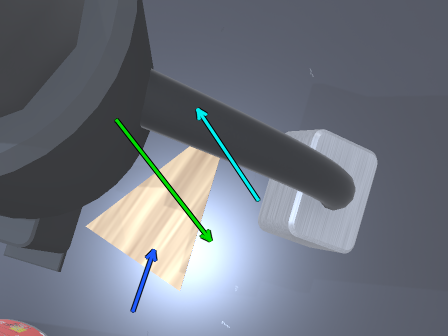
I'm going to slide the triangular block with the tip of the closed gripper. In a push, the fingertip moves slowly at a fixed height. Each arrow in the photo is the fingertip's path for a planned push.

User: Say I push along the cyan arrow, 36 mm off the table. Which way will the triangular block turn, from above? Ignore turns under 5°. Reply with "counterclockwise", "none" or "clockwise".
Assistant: counterclockwise
